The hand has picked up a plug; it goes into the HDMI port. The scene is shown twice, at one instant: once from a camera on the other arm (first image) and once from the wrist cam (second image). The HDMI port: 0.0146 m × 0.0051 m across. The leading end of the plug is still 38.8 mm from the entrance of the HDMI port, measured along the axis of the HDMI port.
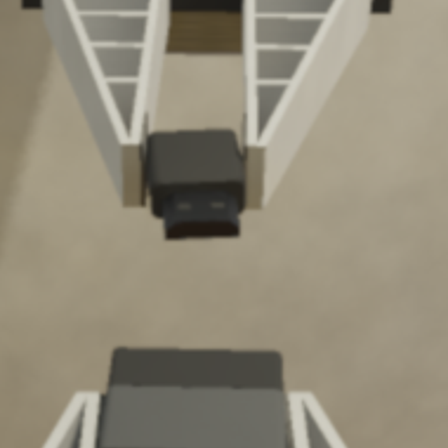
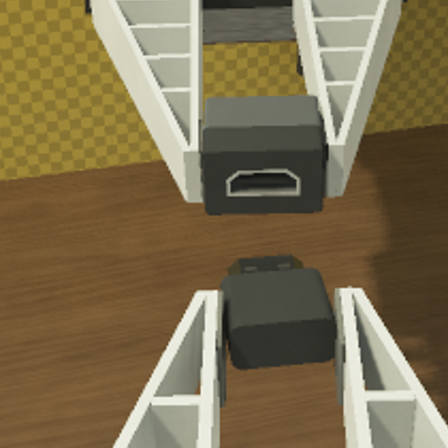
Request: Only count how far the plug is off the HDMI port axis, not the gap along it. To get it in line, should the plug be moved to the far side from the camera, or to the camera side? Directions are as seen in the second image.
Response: To the far side from the camera, 6 mm.

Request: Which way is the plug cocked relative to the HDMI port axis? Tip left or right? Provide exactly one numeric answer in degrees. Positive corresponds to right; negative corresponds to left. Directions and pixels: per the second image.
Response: -6.4

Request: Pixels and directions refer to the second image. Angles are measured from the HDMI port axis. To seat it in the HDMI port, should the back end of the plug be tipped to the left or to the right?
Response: left

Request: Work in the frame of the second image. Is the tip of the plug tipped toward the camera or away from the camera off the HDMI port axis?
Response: away
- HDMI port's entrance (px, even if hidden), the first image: [196, 390]
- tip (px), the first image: [202, 230]
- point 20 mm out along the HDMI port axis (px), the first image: [200, 318]
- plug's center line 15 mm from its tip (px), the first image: [196, 181]
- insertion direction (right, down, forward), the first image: [-0.04, 0.64, -0.77]
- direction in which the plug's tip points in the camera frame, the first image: [0.08, 0.73, -0.68]
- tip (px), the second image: [264, 266]
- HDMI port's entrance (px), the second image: [263, 182]
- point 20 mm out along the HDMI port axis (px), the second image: [264, 235]
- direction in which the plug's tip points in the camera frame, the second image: [-0.13, -0.53, 0.84]
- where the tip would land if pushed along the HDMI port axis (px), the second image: [262, 157]
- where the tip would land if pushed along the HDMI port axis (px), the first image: [196, 358]
